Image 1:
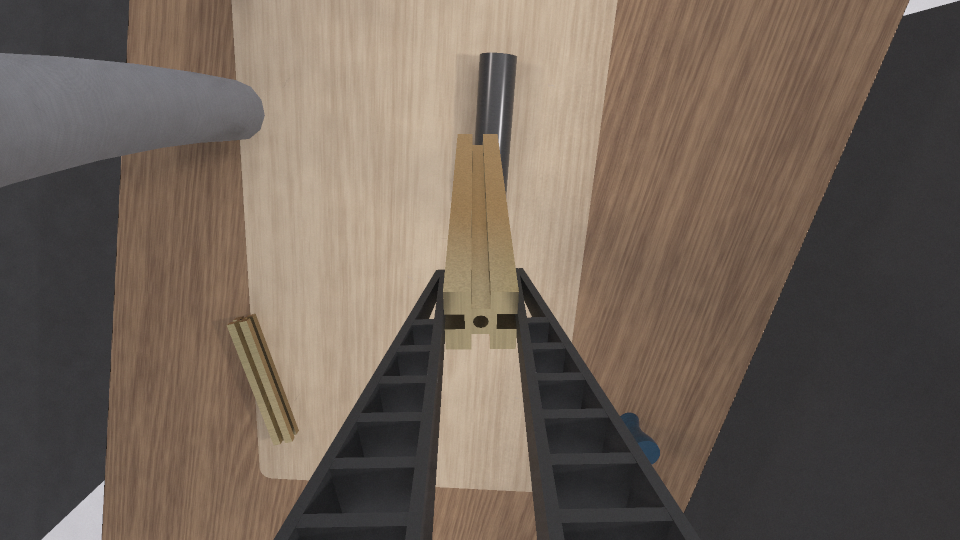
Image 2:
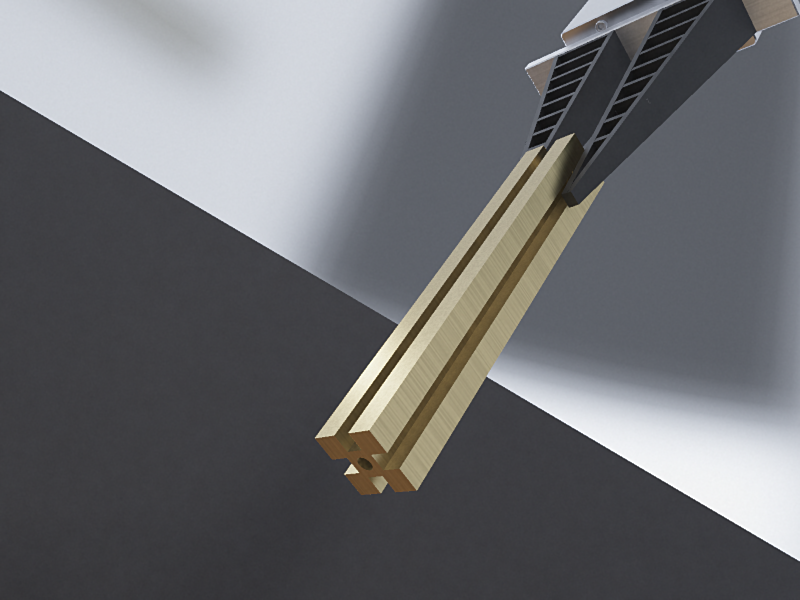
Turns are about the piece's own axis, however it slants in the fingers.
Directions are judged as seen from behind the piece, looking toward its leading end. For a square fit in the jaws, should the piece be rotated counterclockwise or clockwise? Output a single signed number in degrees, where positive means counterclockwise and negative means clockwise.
1
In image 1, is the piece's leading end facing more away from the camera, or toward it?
Away
